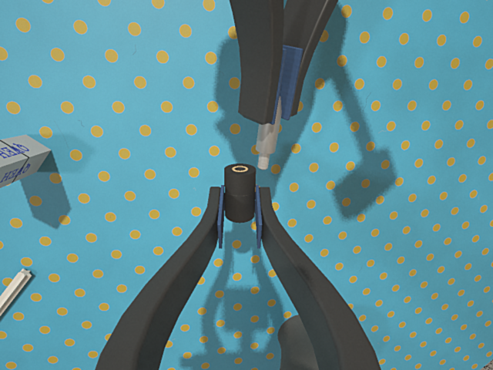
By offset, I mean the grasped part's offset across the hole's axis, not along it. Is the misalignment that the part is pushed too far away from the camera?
No
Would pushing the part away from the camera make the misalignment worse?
No
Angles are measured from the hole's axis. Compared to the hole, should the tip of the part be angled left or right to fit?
Right.
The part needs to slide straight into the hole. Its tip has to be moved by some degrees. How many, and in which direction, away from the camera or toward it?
8 degrees, toward the camera.
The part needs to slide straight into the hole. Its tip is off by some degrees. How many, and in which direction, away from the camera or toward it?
8 degrees, away from the camera.
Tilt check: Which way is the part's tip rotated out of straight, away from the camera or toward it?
The tip is rotated 8° away from the camera.
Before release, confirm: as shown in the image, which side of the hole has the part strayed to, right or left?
Right
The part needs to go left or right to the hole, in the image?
Left
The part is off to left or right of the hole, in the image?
Right
